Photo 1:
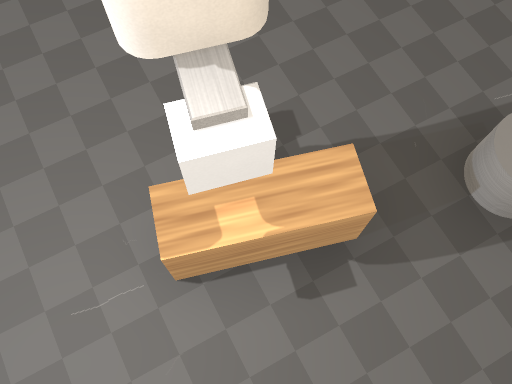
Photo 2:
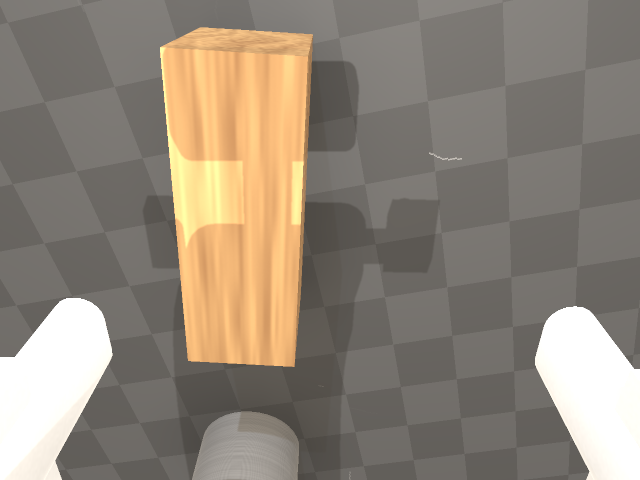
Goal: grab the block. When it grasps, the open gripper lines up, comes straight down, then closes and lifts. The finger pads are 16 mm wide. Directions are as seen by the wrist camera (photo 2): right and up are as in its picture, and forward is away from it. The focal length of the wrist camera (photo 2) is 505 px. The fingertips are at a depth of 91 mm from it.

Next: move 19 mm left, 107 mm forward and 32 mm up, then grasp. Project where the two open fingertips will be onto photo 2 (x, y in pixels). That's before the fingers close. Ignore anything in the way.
[173, 200] and [370, 203]

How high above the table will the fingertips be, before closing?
21 mm

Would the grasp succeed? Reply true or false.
true
